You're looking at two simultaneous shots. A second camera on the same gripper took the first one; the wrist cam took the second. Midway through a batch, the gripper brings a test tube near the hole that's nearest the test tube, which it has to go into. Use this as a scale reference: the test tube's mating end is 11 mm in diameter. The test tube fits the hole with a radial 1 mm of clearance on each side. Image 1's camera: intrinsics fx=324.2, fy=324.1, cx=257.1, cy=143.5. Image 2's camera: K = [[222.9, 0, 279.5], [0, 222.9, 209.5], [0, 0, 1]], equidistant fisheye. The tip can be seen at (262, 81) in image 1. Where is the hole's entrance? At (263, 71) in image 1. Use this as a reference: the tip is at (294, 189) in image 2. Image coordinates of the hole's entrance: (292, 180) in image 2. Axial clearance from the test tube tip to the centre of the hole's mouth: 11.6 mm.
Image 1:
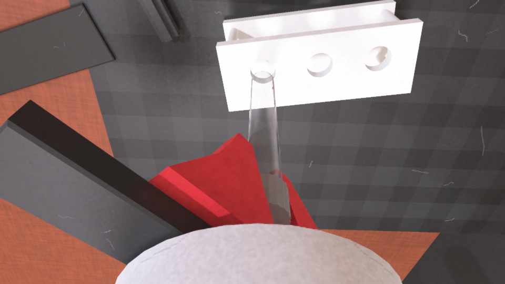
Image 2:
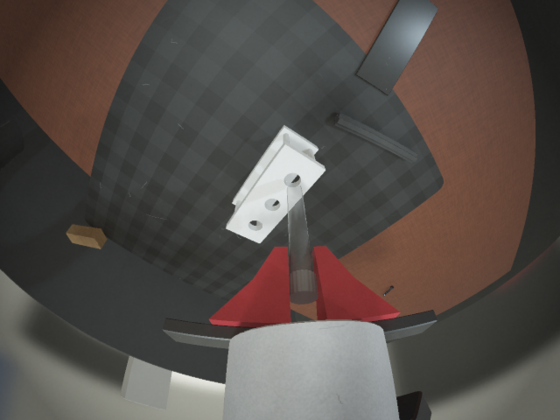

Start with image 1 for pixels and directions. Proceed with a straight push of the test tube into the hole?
Yes. It's lined up and straight, so slide it straight in.
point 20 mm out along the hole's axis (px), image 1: (263, 90)
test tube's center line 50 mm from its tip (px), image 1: (263, 143)
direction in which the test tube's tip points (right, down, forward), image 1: [0.00, -0.59, 0.80]
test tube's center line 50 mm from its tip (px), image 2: (298, 241)
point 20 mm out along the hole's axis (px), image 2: (293, 195)
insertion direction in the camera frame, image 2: [0.00, -0.64, 0.77]
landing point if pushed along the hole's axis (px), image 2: (293, 180)
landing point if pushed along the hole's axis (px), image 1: (262, 70)
